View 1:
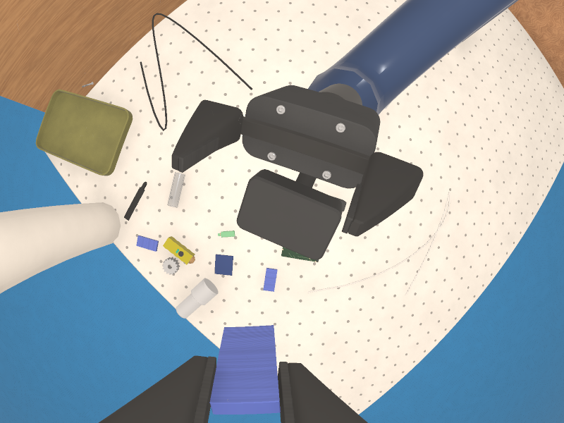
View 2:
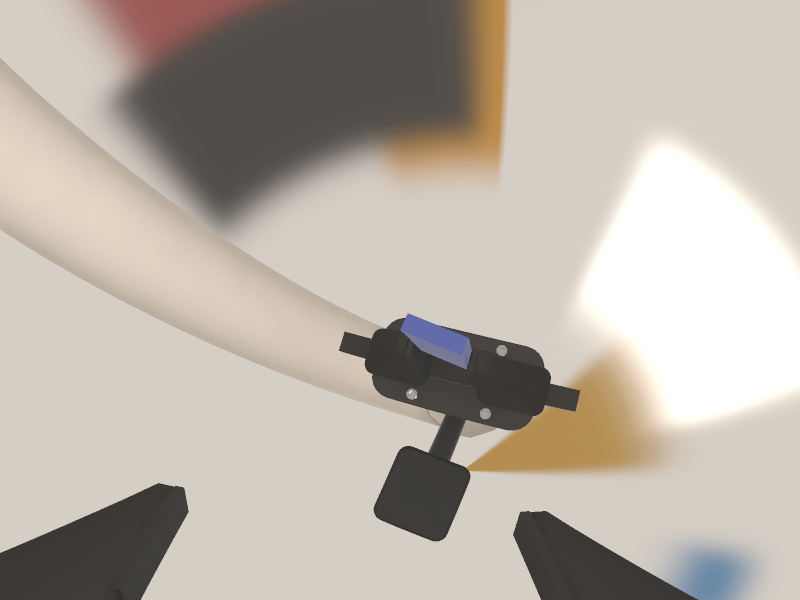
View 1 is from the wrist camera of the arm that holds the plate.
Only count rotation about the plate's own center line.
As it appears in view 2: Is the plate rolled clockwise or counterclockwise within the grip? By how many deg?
Clockwise, 8°
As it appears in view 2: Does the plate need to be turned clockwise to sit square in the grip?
No
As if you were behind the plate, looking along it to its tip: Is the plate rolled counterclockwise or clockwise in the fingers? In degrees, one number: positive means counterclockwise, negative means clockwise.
8
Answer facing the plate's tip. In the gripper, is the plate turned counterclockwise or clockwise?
Clockwise
